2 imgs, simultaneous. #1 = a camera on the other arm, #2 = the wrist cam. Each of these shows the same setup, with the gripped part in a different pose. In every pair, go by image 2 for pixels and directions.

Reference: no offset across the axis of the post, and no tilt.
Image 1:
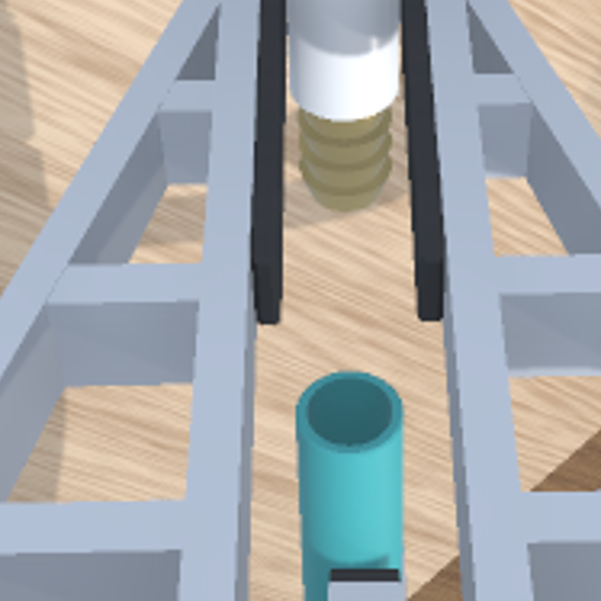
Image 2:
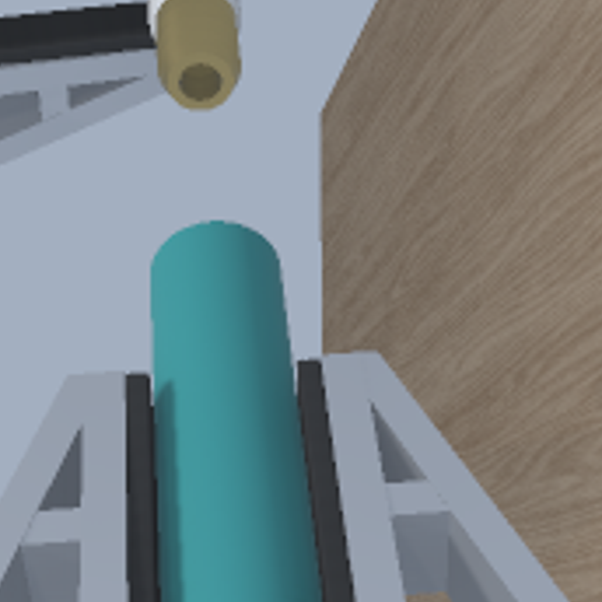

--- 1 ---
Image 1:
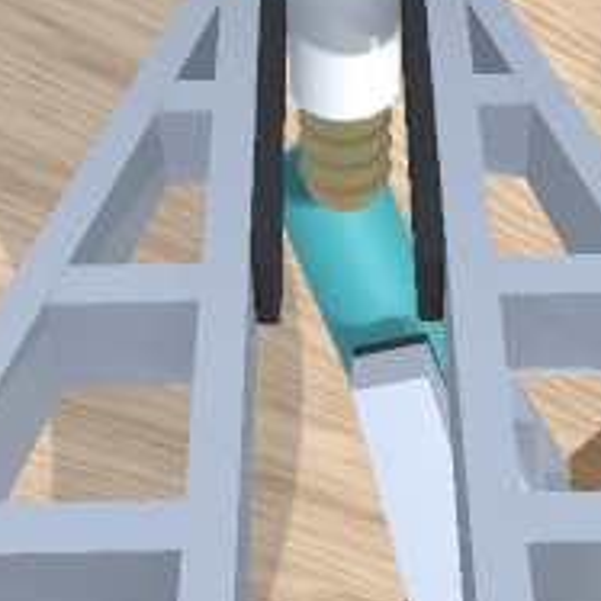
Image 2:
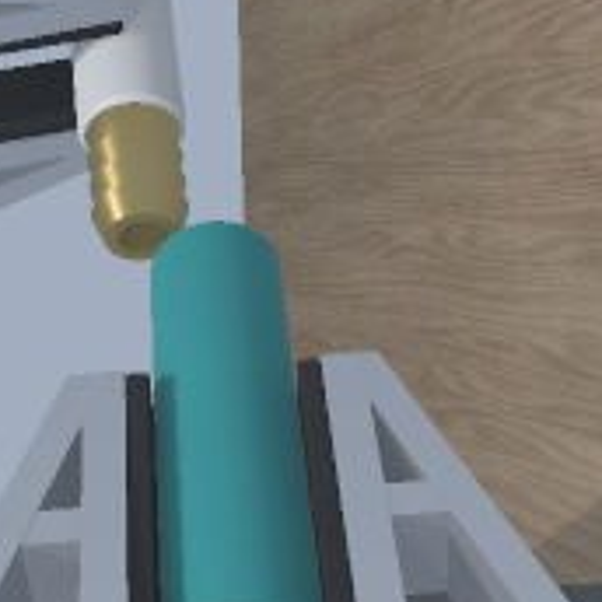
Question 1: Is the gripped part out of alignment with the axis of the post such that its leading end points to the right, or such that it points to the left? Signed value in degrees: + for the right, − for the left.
2
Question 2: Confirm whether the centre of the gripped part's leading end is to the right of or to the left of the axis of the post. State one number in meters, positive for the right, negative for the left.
0.0063
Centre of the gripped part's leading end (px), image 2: (215, 272)

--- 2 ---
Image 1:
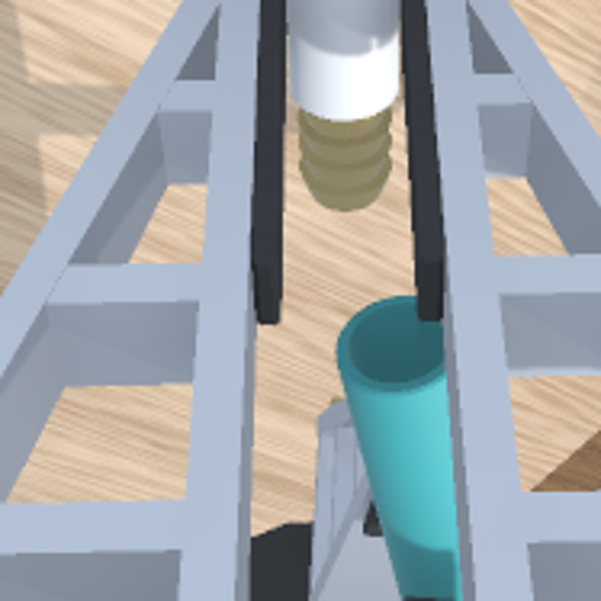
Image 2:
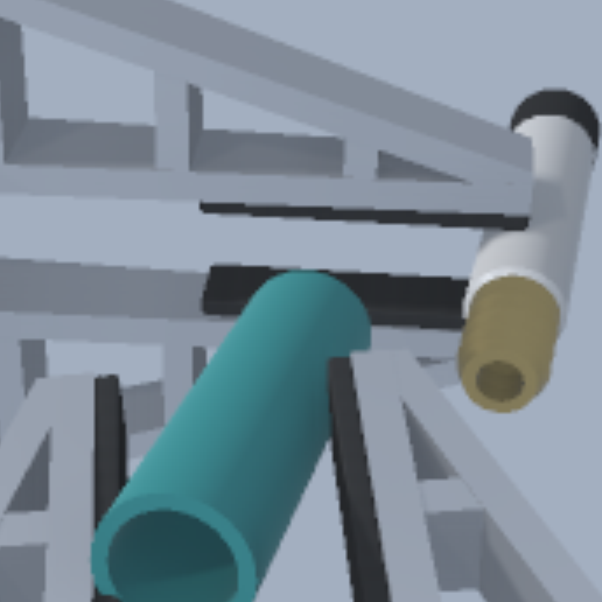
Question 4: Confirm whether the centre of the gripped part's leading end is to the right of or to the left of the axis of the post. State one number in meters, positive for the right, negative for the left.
-0.0188
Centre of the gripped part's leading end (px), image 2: (308, 330)
